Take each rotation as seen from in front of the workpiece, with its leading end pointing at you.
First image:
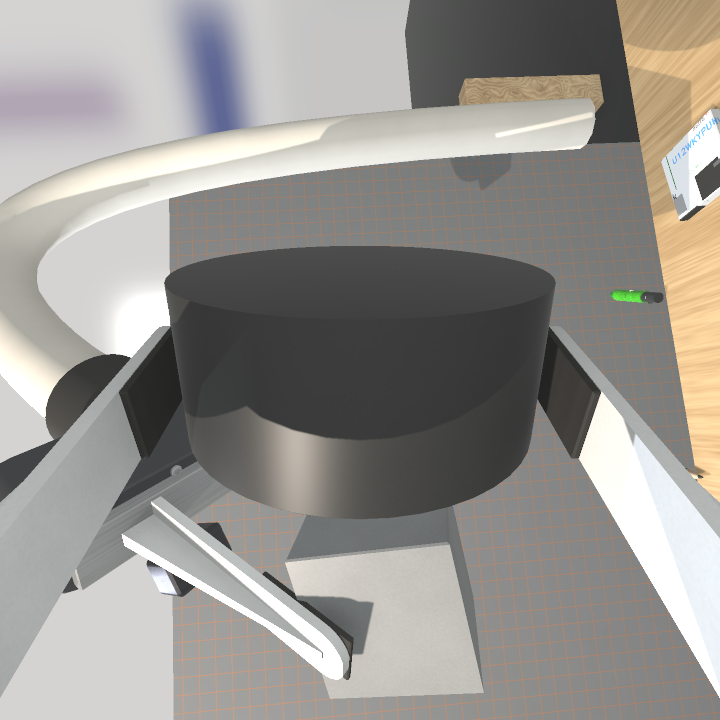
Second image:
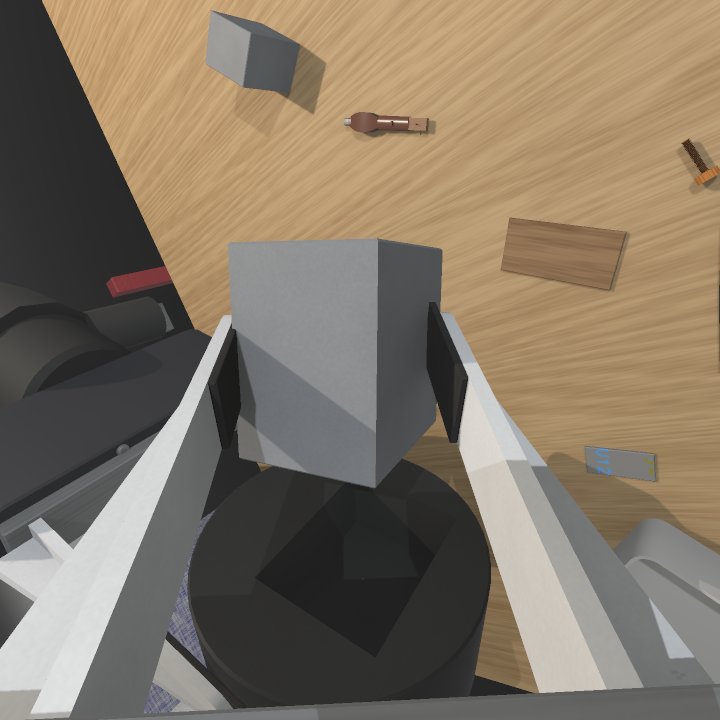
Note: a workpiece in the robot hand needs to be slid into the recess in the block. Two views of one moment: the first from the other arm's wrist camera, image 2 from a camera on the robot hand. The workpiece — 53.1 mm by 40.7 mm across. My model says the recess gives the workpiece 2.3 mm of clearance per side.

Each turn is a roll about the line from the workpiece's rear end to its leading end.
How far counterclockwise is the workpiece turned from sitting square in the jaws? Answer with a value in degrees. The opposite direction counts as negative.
28
